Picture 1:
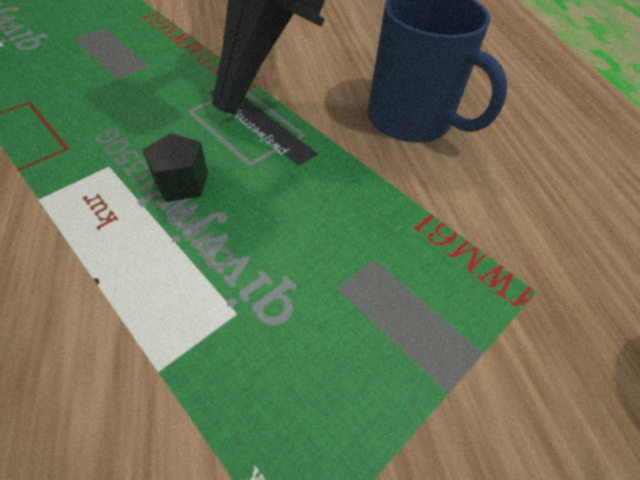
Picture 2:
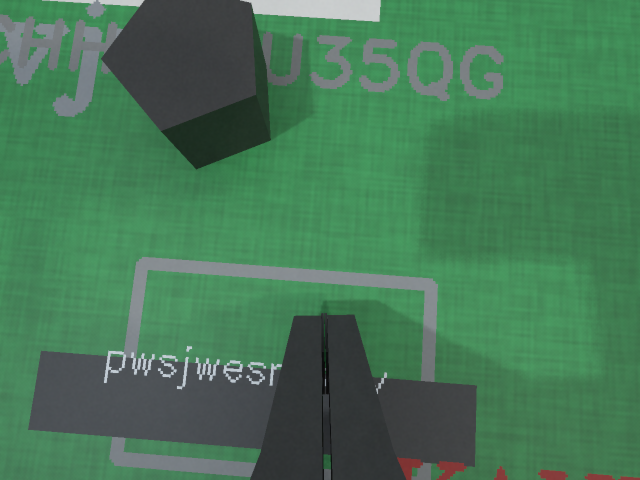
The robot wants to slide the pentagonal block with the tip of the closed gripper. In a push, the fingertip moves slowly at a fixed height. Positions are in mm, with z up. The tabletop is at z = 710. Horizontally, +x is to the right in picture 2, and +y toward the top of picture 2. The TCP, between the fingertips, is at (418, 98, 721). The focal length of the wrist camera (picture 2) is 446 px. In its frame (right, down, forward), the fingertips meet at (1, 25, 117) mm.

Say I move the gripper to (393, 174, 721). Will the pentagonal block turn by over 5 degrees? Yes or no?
Yes

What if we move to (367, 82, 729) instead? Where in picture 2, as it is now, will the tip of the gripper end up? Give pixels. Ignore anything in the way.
(110, 400)

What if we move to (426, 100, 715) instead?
(352, 323)

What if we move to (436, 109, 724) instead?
(393, 288)
